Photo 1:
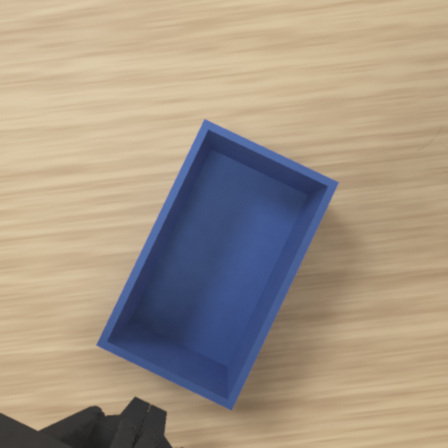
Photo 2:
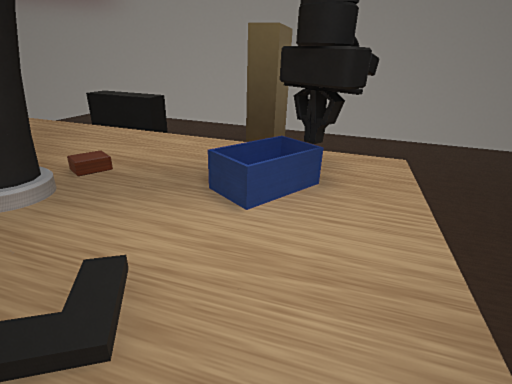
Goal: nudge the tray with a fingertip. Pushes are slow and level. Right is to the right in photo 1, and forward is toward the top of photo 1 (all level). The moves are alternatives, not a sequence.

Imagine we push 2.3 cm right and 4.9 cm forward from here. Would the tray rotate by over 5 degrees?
No.

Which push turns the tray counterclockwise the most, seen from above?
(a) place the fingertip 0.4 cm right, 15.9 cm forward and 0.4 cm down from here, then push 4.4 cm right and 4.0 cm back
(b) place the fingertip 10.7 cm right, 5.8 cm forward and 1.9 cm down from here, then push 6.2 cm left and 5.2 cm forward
(b)

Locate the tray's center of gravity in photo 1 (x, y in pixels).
(218, 259)

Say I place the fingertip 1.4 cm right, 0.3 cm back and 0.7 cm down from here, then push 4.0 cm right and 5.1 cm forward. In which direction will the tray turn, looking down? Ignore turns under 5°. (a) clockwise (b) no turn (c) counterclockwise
c

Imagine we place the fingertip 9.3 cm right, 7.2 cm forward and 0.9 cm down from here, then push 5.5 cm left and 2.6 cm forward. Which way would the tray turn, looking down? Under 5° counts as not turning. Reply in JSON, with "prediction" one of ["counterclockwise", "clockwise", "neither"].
{"prediction": "counterclockwise"}

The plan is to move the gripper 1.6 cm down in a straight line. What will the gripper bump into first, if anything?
Nothing
